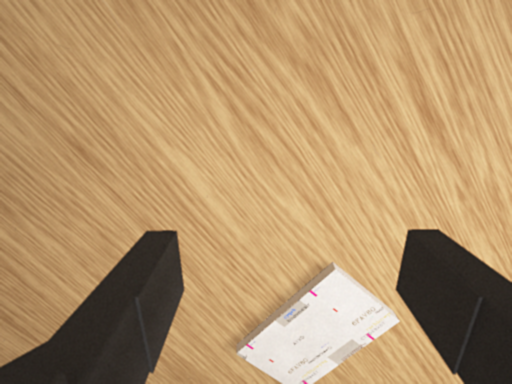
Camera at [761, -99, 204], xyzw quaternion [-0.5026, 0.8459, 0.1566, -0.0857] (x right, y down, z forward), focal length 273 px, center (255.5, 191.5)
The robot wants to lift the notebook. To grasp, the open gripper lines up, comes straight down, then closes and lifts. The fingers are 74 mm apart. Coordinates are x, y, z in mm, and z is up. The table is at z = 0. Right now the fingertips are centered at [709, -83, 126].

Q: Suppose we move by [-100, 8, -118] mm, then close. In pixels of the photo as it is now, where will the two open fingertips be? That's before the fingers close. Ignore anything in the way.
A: [275, 271] and [361, 270]

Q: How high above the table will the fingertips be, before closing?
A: 8 mm

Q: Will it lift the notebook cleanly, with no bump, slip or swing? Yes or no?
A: No

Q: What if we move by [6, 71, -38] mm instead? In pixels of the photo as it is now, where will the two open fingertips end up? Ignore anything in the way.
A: [79, 264] and [225, 264]

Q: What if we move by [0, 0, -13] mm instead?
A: [190, 240] and [383, 240]

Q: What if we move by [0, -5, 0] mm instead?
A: [193, 255] and [415, 254]

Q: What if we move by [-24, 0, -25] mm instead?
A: [226, 267] and [390, 267]

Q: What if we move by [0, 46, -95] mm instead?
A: [163, 207] and [269, 206]

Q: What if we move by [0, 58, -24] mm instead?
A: [90, 281] and [251, 281]

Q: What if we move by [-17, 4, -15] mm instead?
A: [206, 274] and [387, 274]
